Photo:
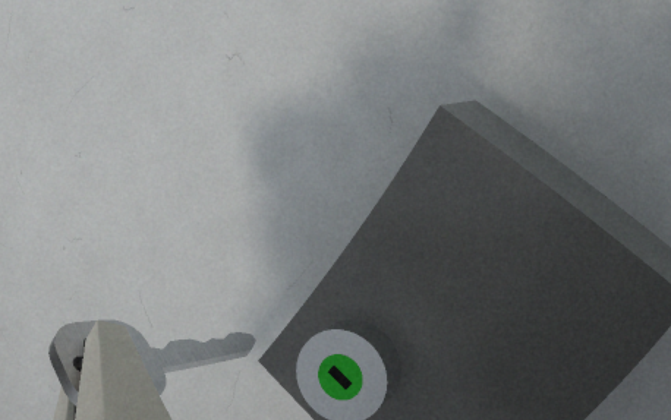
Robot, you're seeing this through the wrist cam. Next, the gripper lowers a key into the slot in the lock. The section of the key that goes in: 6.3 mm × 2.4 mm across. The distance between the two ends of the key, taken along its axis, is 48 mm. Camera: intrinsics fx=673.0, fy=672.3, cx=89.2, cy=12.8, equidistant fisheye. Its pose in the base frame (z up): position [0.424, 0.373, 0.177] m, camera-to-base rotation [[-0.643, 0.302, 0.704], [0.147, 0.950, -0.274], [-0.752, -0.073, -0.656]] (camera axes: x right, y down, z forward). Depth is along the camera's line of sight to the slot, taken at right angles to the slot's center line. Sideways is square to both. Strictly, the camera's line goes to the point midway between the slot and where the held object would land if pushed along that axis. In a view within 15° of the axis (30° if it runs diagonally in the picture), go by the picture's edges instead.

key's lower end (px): [251, 340]
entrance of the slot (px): [340, 377]
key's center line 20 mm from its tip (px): [181, 354]
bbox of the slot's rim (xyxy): [327, 364, 352, 390]
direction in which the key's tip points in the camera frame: [0.85, 0.15, 0.50]
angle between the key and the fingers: 66 deg
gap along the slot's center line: 19.0 mm
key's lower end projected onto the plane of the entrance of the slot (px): [296, 317]
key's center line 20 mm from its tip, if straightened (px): [193, 368]

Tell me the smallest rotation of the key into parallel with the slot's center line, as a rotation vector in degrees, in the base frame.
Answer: [-8, -9, 0]

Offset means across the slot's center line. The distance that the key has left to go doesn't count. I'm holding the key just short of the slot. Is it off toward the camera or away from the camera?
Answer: It's off away from the camera.

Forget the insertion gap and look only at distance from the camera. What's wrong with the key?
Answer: Too far from the camera.

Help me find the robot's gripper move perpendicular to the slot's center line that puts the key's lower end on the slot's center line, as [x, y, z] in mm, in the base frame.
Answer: [-10.1, 15.8, 0.0]

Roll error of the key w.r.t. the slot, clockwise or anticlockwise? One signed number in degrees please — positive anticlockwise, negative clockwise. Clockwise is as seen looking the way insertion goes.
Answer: 0

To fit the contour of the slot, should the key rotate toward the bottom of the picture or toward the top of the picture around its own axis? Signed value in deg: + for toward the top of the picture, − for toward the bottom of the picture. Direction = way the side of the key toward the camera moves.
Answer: 0

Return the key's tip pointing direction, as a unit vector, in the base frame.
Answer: [-0.15, 0.14, -0.98]

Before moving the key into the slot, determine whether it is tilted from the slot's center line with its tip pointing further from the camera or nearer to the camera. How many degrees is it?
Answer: 4 deg nearer

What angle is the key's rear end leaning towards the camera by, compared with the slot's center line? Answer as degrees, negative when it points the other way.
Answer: -4

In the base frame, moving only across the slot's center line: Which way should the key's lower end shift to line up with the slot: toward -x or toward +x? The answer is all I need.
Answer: -x
